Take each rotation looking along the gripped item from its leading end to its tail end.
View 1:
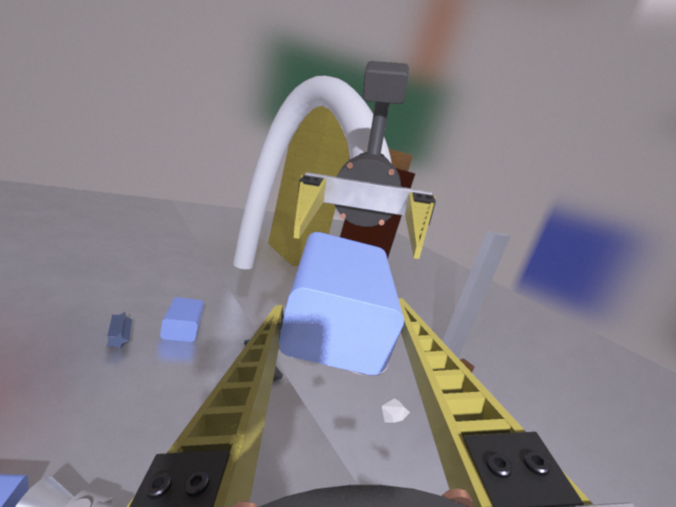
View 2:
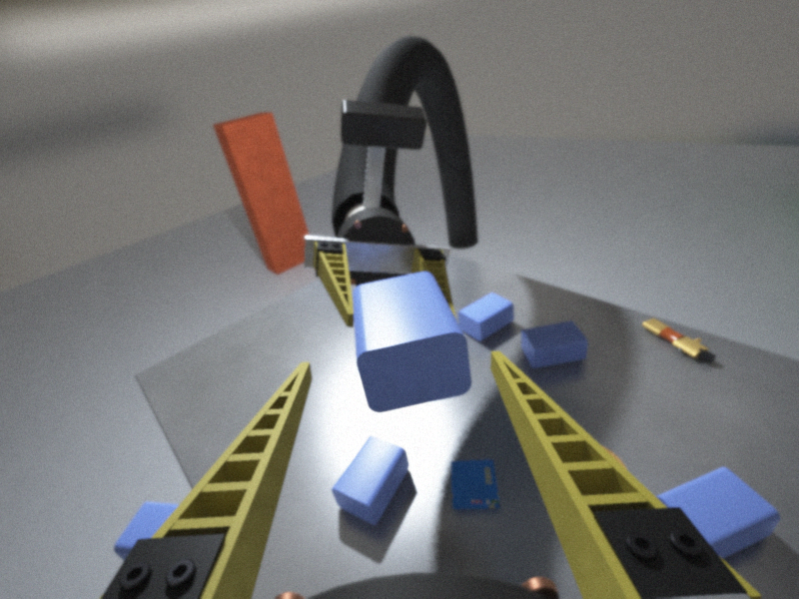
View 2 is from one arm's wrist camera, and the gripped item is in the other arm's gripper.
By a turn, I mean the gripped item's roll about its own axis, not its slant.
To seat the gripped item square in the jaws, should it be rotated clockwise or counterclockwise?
Clockwise
